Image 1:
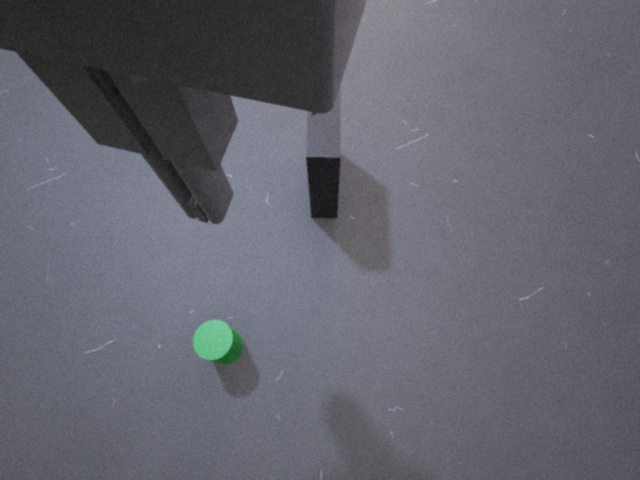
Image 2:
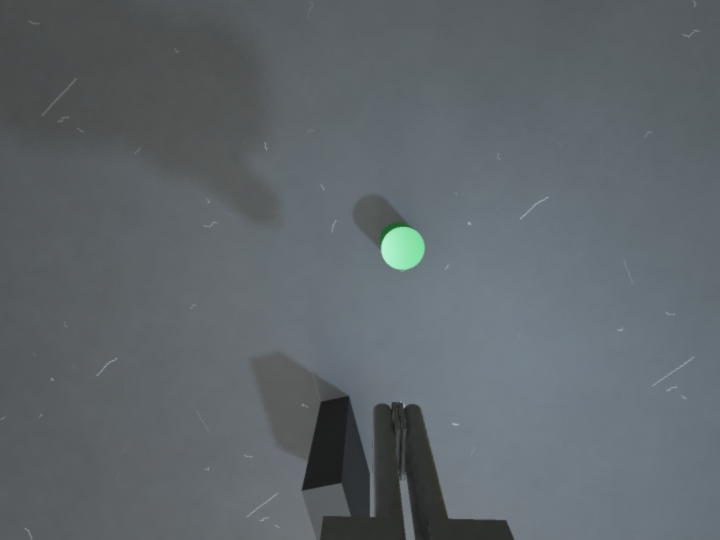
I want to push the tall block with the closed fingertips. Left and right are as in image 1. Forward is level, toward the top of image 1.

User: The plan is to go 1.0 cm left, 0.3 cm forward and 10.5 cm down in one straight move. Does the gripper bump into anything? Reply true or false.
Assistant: false
